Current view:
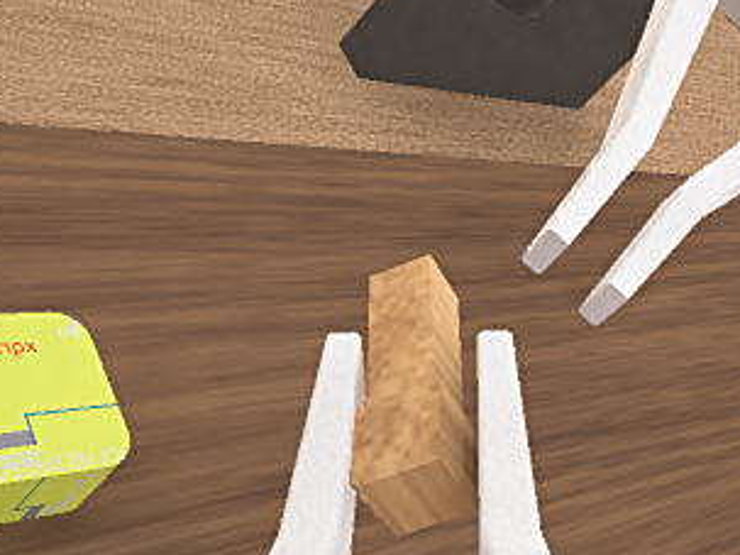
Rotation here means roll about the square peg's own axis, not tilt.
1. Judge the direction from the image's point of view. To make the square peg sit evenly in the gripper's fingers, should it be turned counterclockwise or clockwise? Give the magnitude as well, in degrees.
23° clockwise
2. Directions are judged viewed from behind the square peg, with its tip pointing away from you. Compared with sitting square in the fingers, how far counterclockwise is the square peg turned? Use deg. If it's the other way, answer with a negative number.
23
